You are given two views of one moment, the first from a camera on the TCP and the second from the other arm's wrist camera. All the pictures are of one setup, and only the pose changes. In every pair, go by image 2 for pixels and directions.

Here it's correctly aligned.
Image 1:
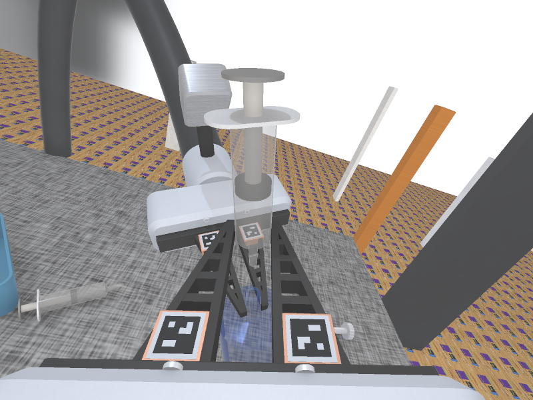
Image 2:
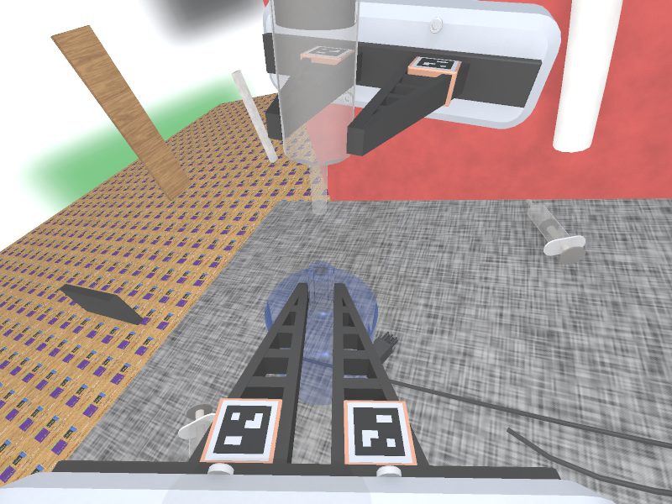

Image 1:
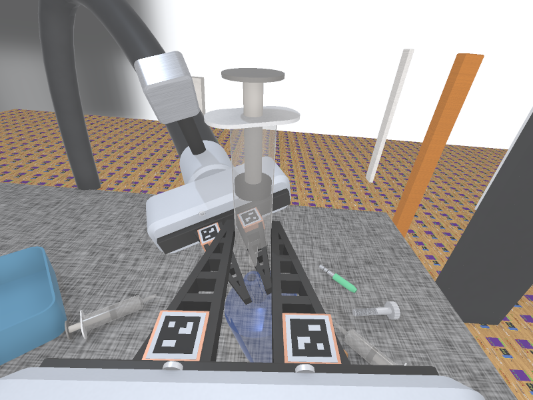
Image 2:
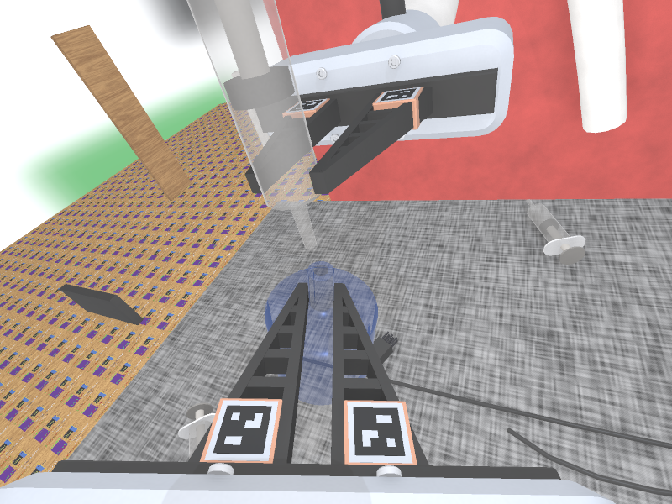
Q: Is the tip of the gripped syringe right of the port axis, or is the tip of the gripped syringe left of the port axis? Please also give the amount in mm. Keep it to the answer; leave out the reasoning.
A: 3.4 mm left
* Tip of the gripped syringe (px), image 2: [310, 245]
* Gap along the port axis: 11.6 mm

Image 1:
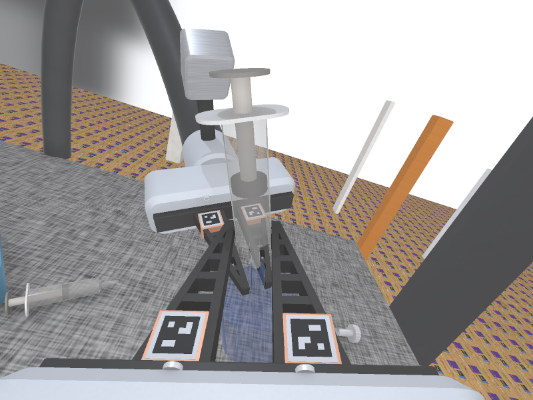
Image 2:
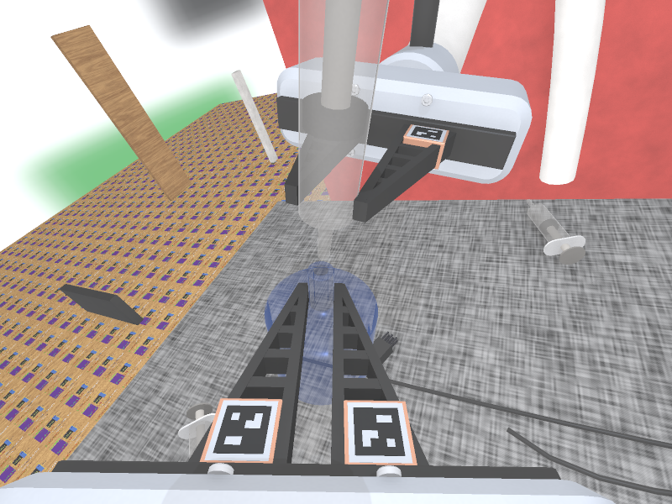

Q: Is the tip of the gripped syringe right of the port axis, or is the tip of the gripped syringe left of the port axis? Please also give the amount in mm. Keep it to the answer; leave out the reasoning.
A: 1.2 mm right
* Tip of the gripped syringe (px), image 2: [323, 255]
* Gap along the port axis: 4.8 mm

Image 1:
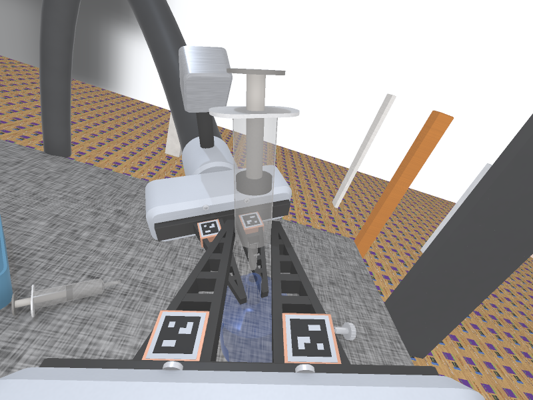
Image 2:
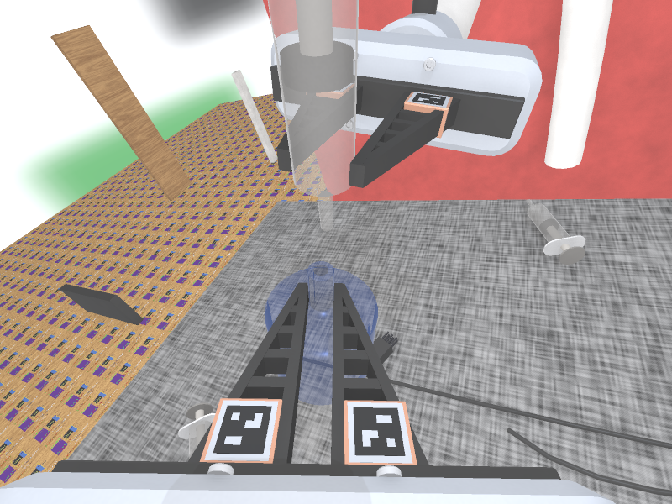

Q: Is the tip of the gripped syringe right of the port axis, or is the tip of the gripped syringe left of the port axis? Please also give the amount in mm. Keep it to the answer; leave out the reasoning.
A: 2.6 mm right
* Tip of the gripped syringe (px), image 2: [327, 227]
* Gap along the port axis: 16.8 mm
